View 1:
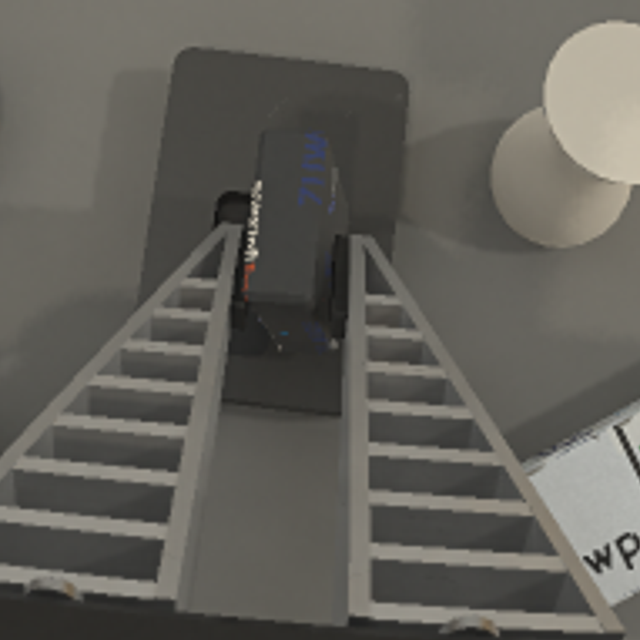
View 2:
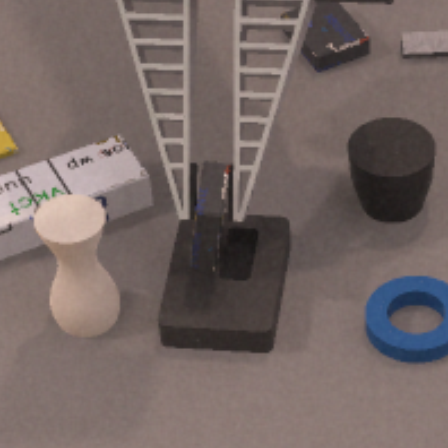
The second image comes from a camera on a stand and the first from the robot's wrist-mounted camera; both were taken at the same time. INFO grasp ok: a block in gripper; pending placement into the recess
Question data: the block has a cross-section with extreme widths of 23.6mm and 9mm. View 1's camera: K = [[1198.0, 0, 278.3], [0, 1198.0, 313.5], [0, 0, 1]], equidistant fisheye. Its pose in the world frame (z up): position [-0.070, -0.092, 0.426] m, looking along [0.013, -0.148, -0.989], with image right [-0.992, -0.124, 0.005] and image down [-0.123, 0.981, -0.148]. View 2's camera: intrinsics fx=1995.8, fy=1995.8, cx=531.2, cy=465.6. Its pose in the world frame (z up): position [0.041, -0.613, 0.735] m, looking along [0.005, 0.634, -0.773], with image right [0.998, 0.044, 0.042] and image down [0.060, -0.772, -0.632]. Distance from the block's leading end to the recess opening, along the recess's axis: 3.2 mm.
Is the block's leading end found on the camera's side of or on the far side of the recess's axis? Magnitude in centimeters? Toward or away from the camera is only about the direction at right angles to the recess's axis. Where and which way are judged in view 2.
Far side, 0.24 cm
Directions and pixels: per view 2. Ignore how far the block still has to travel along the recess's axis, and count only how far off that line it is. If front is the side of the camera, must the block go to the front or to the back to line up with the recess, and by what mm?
To the front, 2.4 mm.
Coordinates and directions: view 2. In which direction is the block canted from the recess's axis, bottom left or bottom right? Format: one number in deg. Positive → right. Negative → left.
-9
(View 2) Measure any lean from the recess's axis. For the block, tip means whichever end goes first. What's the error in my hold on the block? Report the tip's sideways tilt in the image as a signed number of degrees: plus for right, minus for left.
-9°
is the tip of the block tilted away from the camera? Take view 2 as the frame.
yes
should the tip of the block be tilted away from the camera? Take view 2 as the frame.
no
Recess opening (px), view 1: [242, 272]
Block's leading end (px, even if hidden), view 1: [314, 278]
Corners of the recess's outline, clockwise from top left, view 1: [218, 189], [287, 197], [266, 359], [196, 350]
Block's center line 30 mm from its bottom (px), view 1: [284, 212]
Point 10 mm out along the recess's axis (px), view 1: [240, 260]
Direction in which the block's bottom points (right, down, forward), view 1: [0.15, 0.25, 0.95]
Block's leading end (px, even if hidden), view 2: [206, 244]
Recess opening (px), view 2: [239, 253]
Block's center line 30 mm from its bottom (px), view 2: [213, 187]
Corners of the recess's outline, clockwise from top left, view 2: [228, 226], [259, 228], [249, 281], [217, 279]
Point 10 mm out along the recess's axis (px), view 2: [236, 232]
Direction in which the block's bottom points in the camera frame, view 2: [-0.21, 0.54, 0.81]
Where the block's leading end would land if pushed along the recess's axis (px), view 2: [206, 251]
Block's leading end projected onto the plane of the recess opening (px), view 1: [313, 282]
